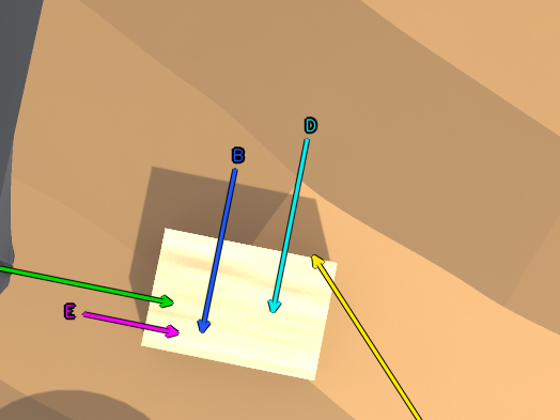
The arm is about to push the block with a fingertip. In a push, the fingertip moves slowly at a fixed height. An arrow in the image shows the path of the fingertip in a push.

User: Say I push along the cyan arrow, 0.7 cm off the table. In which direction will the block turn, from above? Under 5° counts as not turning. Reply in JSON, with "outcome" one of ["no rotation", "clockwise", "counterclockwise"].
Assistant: {"outcome": "clockwise"}

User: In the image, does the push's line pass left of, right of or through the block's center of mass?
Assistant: Right of it

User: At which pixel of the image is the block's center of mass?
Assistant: [239, 305]

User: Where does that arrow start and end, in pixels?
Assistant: From [307, 139] to [272, 310]
